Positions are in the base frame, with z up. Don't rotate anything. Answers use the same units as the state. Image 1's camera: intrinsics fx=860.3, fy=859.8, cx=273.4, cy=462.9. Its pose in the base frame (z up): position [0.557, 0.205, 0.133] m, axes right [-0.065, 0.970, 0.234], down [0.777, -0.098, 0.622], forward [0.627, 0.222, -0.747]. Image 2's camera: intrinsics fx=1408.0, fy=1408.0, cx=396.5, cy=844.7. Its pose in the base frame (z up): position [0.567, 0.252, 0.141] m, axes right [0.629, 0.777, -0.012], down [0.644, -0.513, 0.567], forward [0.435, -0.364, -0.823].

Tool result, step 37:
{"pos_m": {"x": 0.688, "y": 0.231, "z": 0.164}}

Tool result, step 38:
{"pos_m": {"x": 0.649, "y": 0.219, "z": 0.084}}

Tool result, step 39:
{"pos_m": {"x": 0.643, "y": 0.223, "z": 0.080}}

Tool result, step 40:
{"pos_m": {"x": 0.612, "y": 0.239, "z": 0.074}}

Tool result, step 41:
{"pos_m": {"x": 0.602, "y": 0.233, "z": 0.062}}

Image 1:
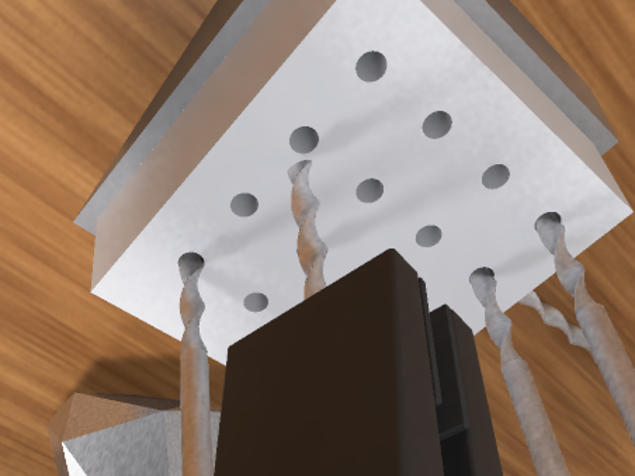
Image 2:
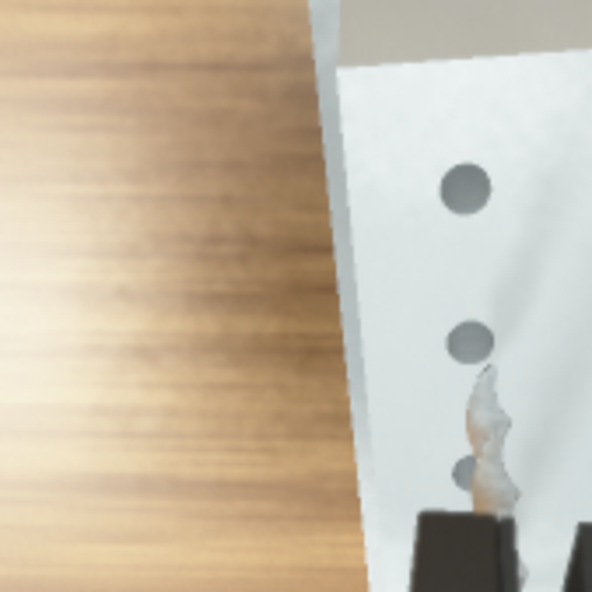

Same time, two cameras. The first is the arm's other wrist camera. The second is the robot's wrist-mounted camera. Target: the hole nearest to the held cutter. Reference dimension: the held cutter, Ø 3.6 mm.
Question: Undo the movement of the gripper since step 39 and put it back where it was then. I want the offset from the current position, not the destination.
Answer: {"x": 0.041, "y": -0.010, "z": 0.018}
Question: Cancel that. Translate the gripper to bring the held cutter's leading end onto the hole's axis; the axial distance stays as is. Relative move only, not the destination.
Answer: {"x": -0.002, "y": 0.000, "z": 0.001}
